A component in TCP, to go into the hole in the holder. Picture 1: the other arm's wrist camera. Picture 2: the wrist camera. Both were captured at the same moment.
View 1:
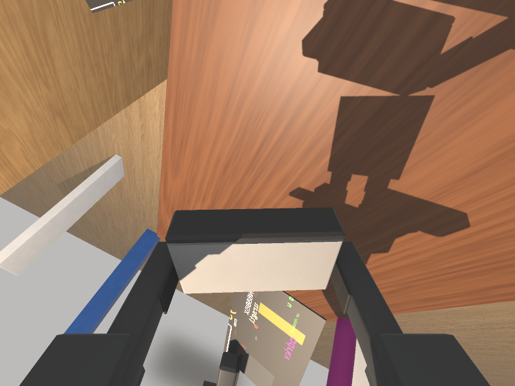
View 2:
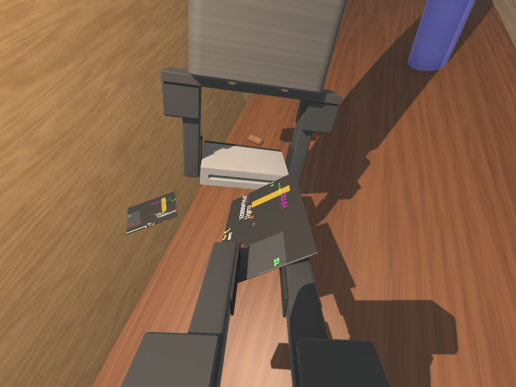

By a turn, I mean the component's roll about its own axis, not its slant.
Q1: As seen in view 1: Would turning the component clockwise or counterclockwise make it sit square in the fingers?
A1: counterclockwise
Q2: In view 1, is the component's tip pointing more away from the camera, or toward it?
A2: toward
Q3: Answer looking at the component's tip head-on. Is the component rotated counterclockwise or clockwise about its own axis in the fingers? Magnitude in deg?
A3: 29° clockwise
